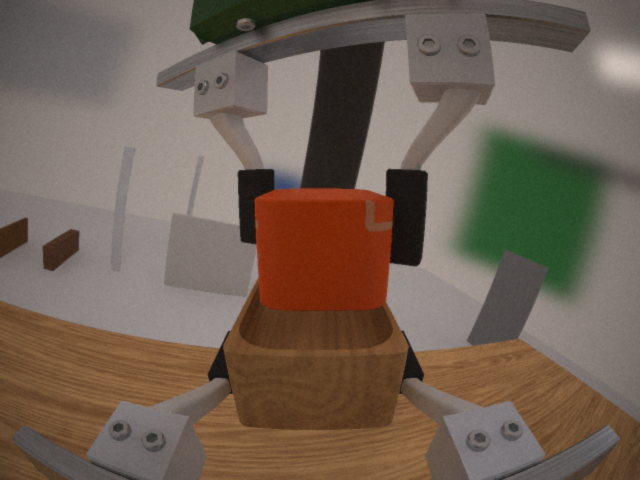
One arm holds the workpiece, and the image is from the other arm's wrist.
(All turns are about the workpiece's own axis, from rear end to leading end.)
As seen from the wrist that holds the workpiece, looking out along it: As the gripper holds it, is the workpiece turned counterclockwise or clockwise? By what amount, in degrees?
27° counterclockwise
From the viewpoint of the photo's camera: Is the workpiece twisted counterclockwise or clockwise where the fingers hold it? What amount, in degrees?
27° counterclockwise
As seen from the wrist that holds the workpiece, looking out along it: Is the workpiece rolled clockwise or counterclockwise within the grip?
counterclockwise
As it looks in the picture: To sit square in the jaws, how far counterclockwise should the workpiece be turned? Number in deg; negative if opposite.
-27
